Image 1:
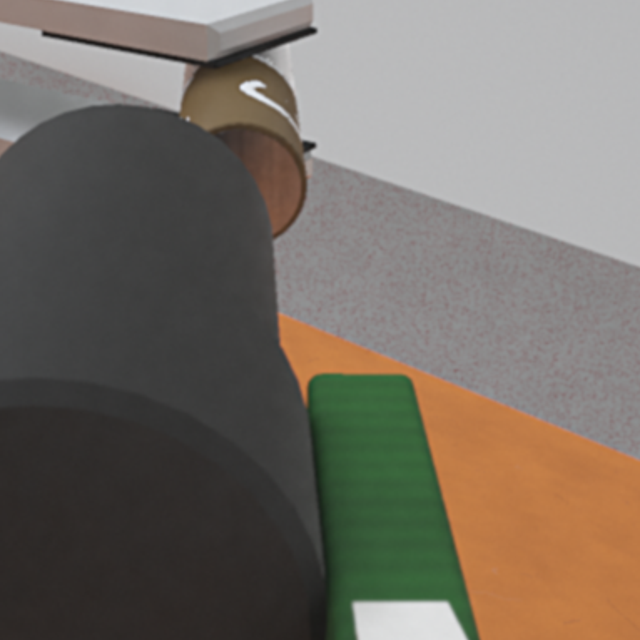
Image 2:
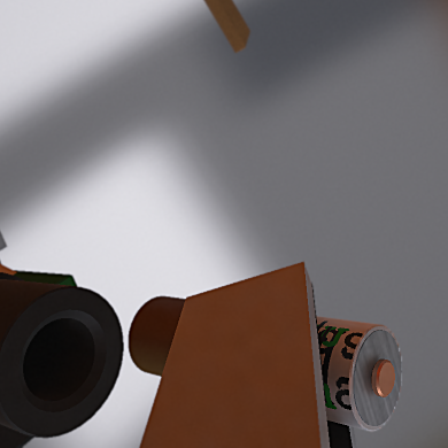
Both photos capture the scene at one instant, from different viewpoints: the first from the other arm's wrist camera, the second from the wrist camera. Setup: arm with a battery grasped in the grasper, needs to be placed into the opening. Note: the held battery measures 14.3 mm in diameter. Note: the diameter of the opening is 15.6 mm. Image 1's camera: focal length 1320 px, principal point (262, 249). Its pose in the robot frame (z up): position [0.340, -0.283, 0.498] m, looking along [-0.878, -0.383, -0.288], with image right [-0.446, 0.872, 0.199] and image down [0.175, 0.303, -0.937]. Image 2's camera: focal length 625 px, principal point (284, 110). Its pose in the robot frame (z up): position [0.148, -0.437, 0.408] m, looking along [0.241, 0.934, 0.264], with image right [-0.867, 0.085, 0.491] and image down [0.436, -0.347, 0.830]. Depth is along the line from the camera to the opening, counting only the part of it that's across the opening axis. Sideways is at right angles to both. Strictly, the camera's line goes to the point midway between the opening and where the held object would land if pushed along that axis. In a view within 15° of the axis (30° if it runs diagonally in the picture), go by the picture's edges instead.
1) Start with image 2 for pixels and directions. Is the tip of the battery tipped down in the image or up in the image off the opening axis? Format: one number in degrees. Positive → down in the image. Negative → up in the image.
-1.0
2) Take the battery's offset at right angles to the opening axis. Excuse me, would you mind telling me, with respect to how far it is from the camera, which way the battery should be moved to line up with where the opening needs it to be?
Nearer the camera
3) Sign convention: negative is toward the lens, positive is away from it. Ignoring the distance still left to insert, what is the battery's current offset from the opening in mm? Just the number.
7.7
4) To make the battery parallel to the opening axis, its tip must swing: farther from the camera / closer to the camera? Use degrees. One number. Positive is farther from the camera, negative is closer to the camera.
1.1
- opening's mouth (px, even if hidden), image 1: (122, 248)
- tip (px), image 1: (239, 188)
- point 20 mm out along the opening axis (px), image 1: (137, 175)
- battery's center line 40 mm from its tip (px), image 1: (238, 75)
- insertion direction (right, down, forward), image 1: [0.02, 0.39, -0.92]
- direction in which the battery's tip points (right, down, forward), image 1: [0.02, 0.42, -0.91]
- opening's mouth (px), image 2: (65, 359)
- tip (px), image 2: (157, 333)
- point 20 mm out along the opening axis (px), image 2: (125, 374)
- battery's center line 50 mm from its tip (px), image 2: (379, 377)
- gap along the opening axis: 16.5 mm
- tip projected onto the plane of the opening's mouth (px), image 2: (108, 325)
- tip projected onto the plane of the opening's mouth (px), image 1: (240, 249)
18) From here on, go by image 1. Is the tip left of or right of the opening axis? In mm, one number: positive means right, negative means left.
10.9
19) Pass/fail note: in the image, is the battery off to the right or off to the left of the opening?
Off to the right
